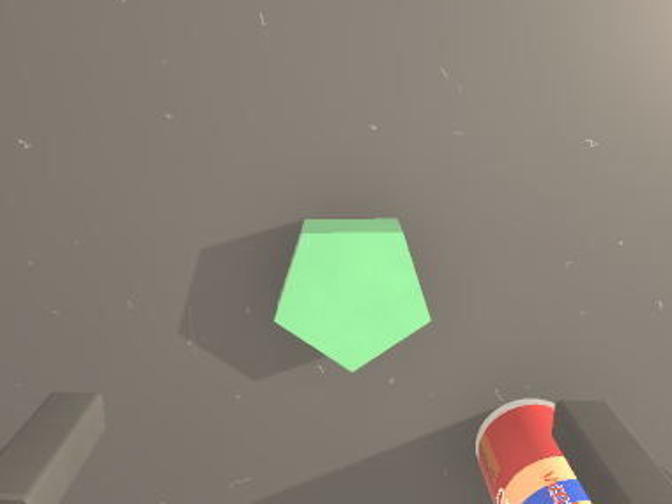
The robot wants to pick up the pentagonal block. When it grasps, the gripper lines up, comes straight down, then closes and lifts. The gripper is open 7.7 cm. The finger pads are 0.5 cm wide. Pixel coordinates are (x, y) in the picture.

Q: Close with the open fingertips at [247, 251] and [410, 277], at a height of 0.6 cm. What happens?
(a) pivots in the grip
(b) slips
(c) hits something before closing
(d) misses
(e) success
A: c
